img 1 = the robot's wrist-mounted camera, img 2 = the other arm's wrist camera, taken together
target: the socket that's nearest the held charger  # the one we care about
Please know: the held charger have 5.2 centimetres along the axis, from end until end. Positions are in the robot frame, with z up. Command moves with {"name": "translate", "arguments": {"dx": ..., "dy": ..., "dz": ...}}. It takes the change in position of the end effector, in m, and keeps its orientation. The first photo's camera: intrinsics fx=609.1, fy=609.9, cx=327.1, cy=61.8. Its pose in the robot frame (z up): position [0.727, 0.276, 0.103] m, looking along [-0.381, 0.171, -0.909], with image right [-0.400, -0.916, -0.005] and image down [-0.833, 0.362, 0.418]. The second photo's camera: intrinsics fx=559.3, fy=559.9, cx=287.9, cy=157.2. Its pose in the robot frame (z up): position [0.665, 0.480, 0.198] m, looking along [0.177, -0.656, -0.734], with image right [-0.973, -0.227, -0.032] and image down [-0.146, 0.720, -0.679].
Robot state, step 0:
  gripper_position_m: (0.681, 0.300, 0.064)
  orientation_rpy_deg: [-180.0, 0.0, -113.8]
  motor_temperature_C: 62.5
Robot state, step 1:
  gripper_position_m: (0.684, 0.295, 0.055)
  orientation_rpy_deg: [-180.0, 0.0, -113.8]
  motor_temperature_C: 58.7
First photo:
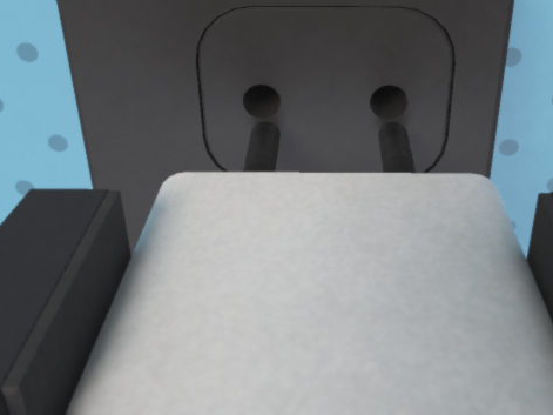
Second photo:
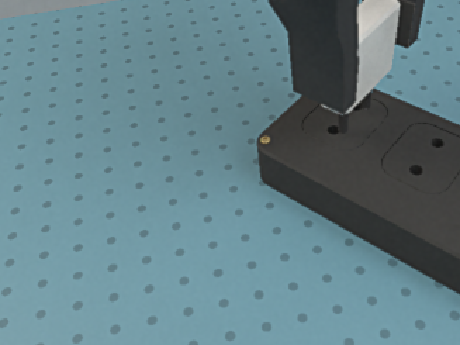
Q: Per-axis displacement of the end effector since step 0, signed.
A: (0.003, -0.005, -0.009)

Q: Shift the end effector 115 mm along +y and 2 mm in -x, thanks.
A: {"name": "translate", "arguments": {"dx": -0.002, "dy": 0.115, "dz": 0.000}}
